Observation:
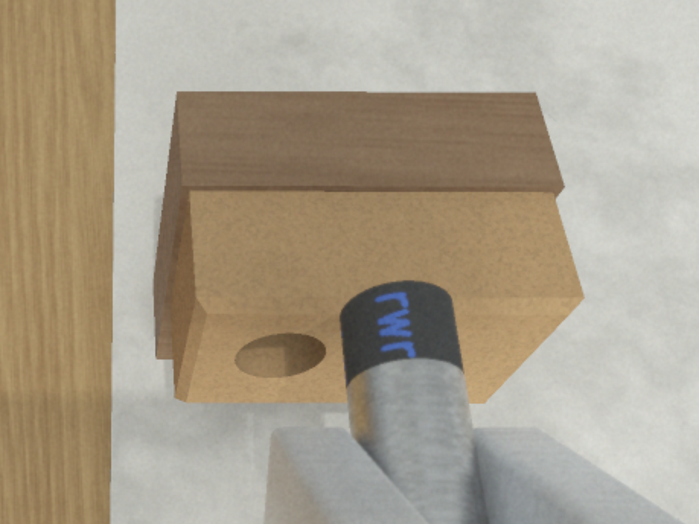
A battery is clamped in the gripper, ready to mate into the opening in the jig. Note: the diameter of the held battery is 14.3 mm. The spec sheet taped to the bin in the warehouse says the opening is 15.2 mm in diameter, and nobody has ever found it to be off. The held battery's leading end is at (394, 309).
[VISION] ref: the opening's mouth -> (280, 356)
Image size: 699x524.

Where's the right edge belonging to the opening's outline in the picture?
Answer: (326, 349)
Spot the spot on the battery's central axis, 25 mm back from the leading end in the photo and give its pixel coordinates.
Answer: (416, 482)
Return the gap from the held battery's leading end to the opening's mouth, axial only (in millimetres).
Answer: 9.2 mm
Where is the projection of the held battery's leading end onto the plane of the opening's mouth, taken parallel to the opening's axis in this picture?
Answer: (384, 253)
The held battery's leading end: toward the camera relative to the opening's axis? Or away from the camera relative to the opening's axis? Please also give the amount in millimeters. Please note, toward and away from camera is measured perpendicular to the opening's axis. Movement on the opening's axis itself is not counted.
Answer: Toward, 24.2 mm
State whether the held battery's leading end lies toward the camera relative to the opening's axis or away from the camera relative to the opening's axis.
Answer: Toward
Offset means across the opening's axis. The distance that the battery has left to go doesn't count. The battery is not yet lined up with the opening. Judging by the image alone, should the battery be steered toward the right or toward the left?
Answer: Toward the left
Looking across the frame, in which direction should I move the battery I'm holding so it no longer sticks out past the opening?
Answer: To the left.
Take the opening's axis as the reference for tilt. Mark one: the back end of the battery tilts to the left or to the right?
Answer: left
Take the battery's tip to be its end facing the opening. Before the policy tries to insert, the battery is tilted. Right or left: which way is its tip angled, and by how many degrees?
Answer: Right, 3 degrees
